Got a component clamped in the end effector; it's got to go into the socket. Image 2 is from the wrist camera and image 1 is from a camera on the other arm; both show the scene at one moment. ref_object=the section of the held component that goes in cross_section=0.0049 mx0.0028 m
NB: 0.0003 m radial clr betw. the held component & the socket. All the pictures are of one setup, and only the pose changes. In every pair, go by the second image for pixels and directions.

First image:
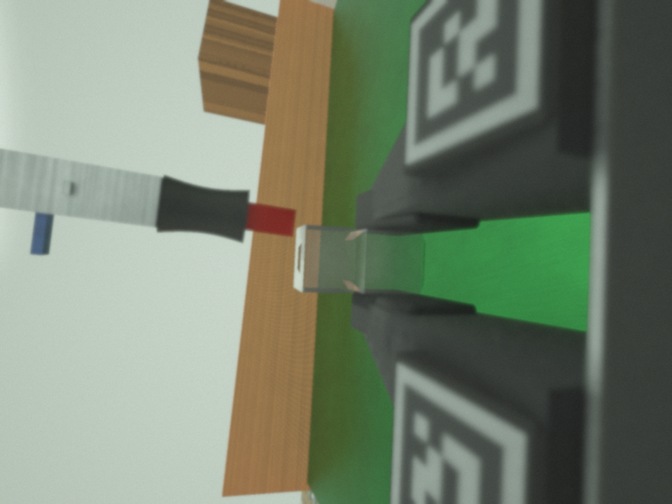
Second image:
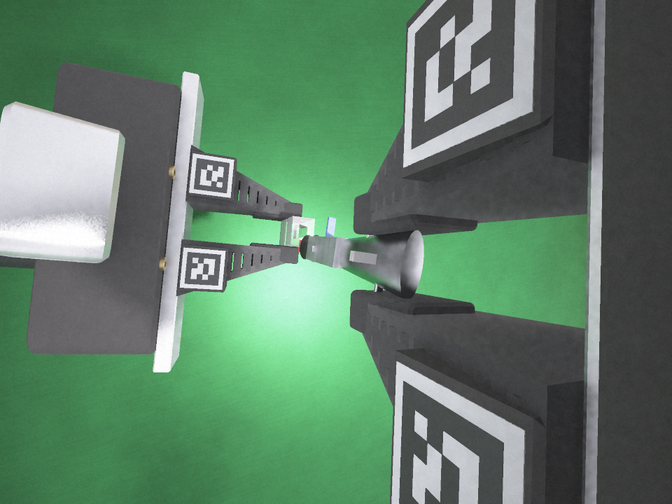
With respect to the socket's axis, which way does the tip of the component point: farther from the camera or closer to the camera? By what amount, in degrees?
Farther, 5°

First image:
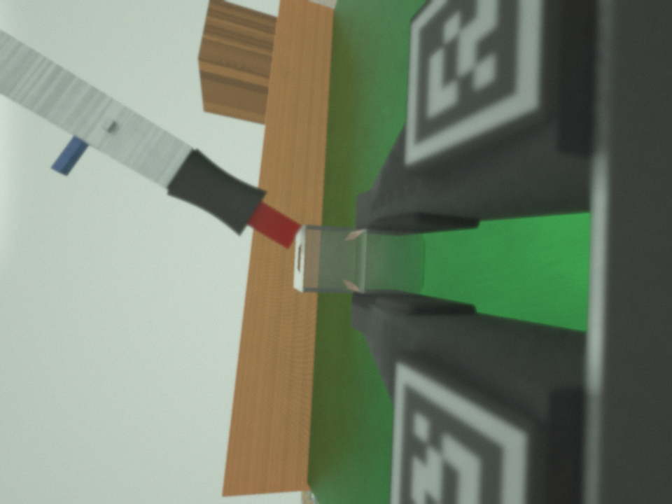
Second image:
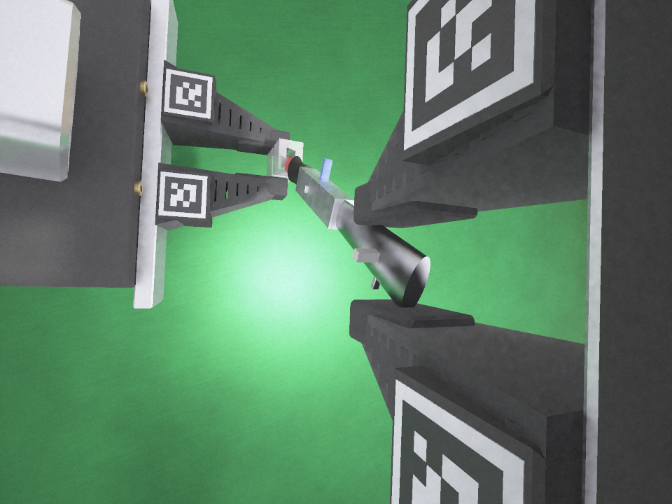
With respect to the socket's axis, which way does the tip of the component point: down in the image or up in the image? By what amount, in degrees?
Up, 27°

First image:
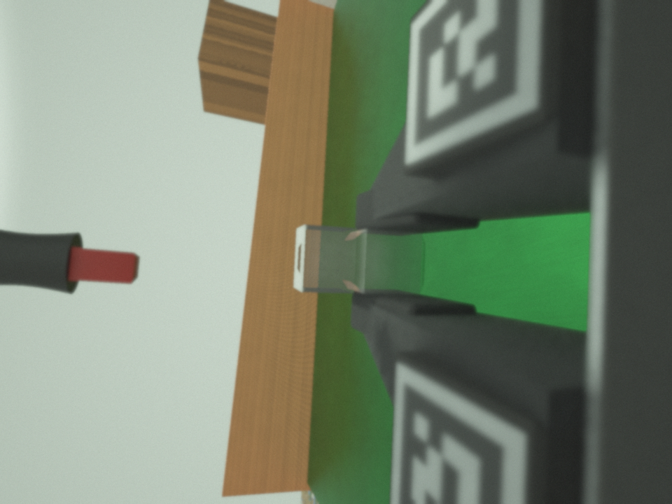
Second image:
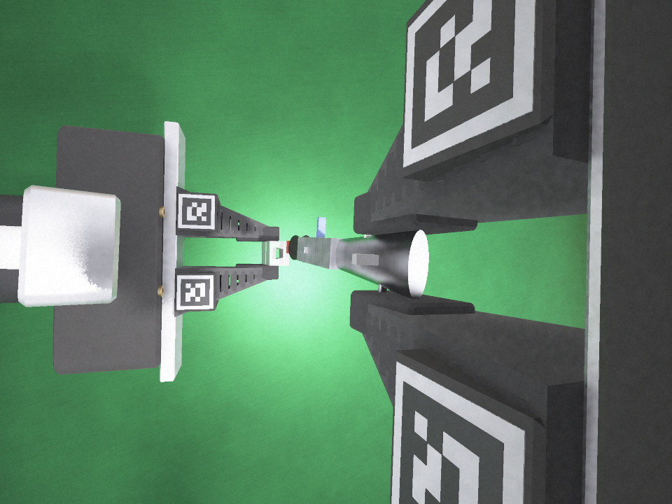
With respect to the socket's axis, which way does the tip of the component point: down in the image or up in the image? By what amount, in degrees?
Up, 3°

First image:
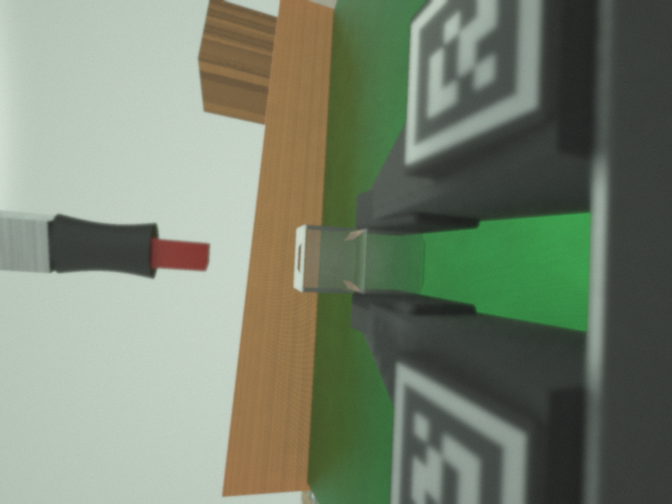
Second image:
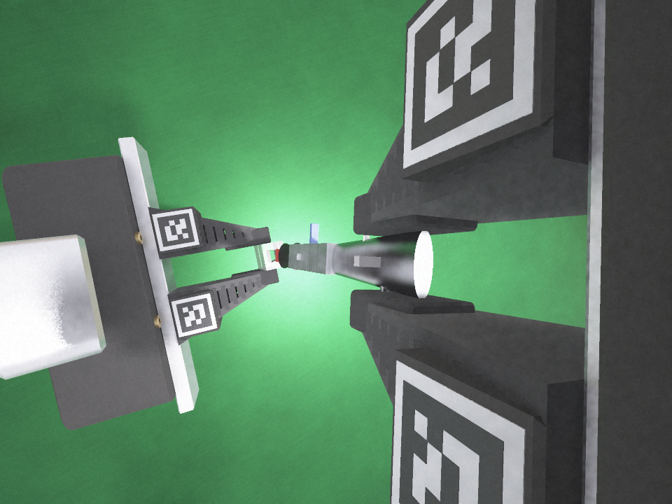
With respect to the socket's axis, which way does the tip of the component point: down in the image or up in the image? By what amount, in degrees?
Up, 1°

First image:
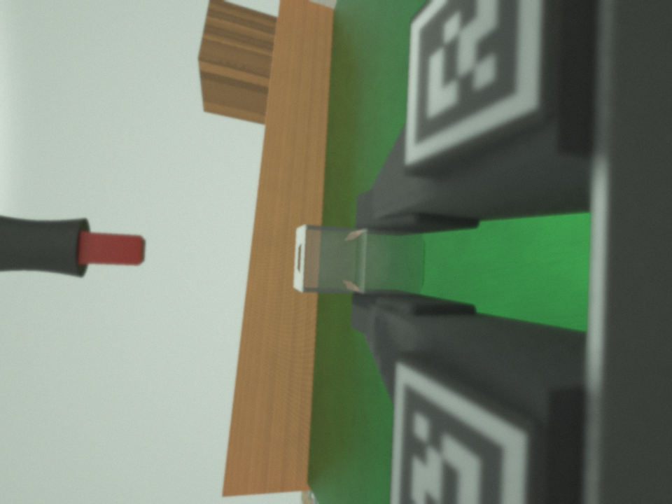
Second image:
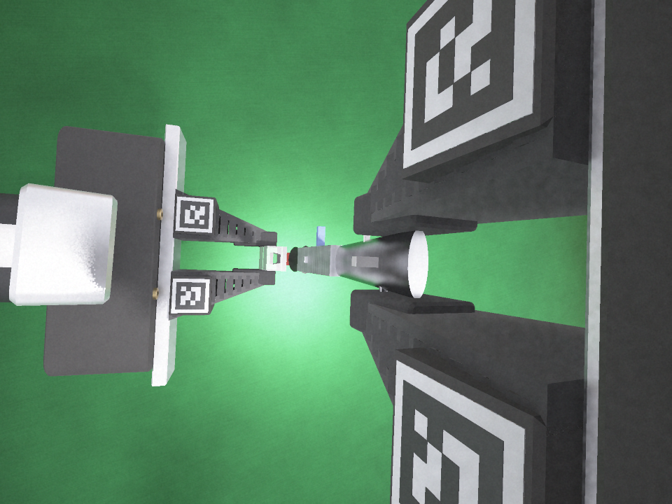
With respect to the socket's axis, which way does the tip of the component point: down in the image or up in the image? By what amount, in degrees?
0°

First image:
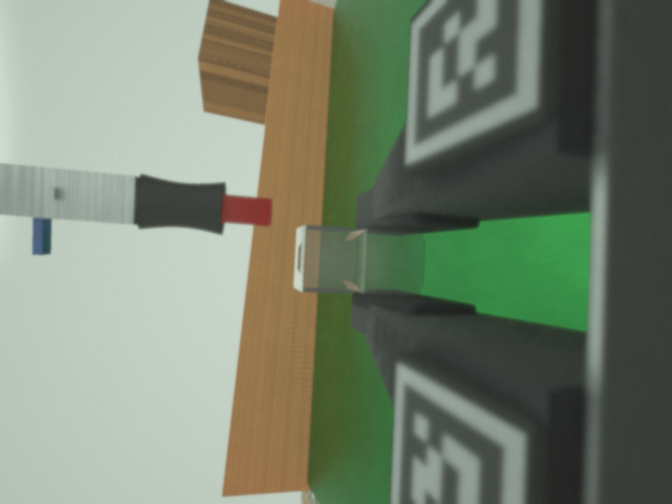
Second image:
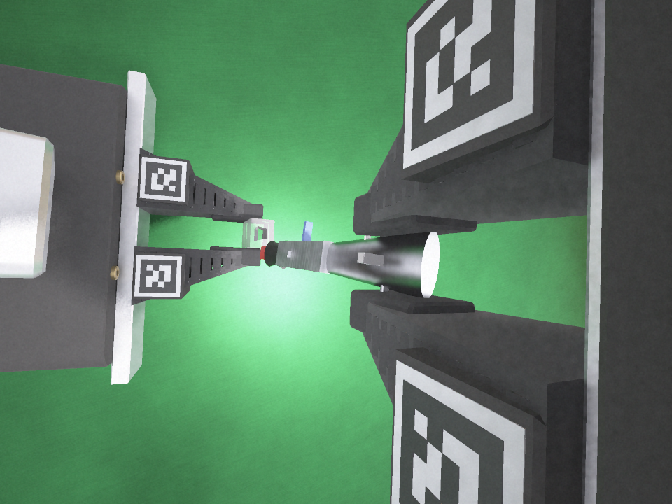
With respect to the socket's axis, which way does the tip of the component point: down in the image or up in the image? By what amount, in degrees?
Up, 1°
